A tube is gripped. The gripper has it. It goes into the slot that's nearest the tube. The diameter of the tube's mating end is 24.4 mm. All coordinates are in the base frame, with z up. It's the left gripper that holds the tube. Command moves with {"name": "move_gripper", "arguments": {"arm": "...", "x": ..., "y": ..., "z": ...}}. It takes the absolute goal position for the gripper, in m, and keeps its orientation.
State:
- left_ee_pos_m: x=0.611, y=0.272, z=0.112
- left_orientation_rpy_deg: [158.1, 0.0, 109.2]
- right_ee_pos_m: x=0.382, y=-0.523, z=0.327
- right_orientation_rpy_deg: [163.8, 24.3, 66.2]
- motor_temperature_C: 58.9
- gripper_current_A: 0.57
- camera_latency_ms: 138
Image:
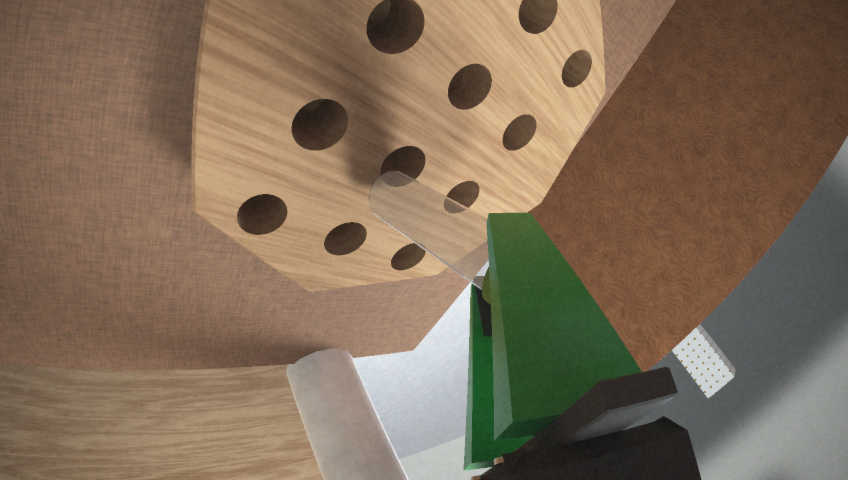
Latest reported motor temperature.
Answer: 58.9 C

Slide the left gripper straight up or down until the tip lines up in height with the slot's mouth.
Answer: {"name": "move_gripper", "arguments": {"arm": "left", "x": 0.611, "y": 0.272, "z": 0.102}}
